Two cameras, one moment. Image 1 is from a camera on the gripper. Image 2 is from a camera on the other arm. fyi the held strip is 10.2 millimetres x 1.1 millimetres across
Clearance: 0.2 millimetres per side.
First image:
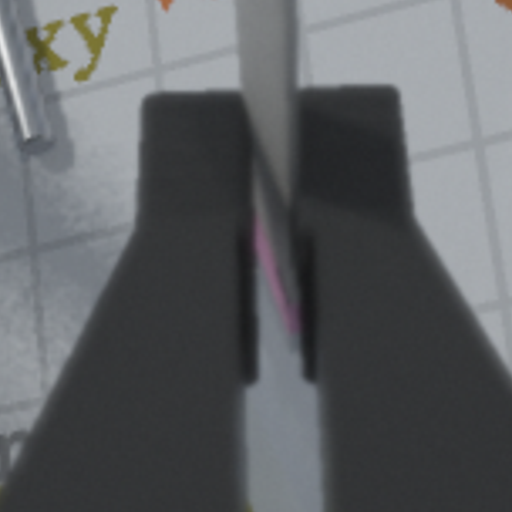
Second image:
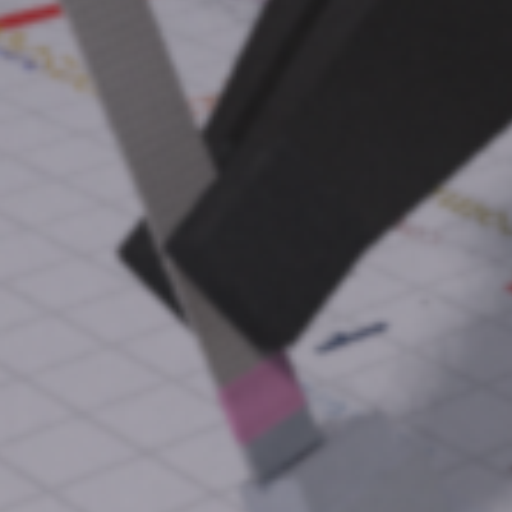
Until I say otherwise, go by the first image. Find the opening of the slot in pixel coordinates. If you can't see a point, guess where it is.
[322, 355]
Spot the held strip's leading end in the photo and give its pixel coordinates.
[275, 294]
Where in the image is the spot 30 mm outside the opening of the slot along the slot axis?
[326, 191]
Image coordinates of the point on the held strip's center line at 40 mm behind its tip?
[264, 39]
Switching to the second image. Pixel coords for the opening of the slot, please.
[311, 447]
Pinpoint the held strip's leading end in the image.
[287, 459]
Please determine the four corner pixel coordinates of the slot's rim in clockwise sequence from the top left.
[277, 470], [333, 428], [344, 426], [288, 468]
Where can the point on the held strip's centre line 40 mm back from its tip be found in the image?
[133, 75]
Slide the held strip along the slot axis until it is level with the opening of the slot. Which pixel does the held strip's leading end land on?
[291, 469]
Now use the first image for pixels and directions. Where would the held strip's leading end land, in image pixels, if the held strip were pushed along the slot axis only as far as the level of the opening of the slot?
[275, 299]
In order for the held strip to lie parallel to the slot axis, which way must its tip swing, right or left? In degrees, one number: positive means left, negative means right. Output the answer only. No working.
0.0
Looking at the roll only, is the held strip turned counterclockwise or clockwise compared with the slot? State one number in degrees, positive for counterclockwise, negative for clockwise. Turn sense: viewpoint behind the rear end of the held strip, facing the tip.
-5.2
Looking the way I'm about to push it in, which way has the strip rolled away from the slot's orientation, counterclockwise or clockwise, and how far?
Clockwise, 5.2°.
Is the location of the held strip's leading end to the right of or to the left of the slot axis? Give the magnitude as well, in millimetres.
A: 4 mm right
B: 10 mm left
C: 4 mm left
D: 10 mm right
C
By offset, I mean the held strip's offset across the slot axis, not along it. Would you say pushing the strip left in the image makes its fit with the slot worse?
Yes
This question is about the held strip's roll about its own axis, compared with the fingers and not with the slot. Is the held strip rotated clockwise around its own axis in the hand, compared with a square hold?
No
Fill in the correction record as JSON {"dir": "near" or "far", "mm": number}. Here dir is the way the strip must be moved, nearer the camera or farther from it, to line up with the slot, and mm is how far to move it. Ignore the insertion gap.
{"dir": "near", "mm": 5}
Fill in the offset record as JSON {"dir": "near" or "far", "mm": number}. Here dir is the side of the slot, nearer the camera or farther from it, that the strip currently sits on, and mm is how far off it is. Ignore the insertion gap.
{"dir": "far", "mm": 5}
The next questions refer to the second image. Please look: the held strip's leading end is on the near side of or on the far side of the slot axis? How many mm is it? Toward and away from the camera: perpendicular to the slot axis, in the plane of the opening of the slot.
Near side, 5 mm
